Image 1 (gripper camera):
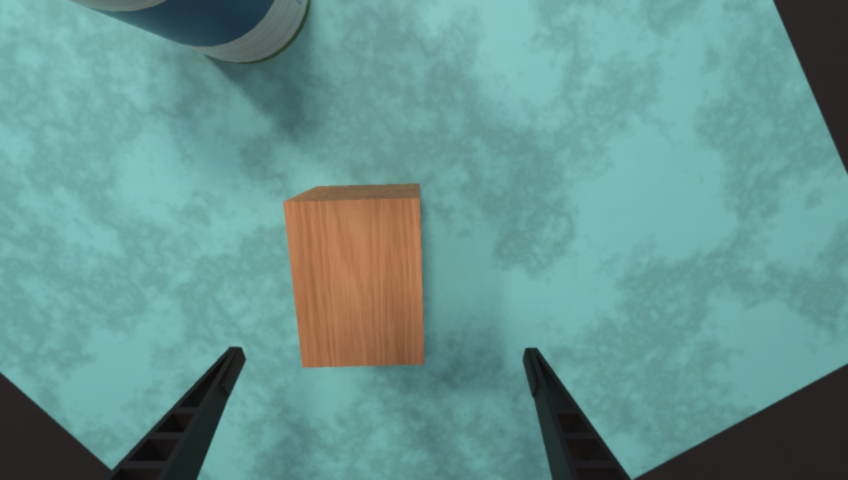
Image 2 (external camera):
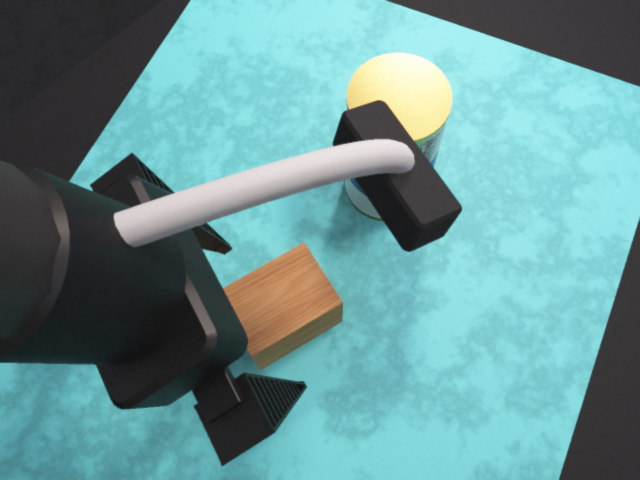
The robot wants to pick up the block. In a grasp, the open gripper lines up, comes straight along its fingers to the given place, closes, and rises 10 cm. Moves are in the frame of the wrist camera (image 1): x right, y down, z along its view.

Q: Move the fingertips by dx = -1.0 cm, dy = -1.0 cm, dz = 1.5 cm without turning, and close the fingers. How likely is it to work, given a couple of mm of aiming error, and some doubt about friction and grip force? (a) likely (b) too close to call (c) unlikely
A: c

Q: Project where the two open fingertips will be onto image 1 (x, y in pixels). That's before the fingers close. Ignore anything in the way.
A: (236, 315) and (488, 316)

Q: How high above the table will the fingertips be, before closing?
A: 5.5 cm
